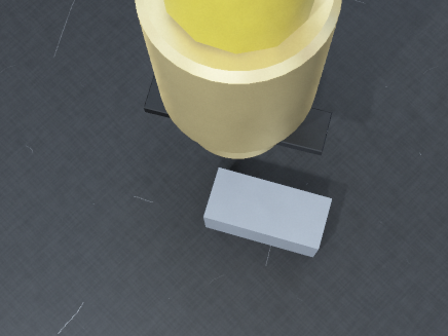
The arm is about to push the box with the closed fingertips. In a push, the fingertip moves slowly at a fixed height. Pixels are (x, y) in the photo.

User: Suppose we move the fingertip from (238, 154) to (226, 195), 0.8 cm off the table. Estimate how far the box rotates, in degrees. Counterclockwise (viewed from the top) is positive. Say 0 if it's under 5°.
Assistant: 17
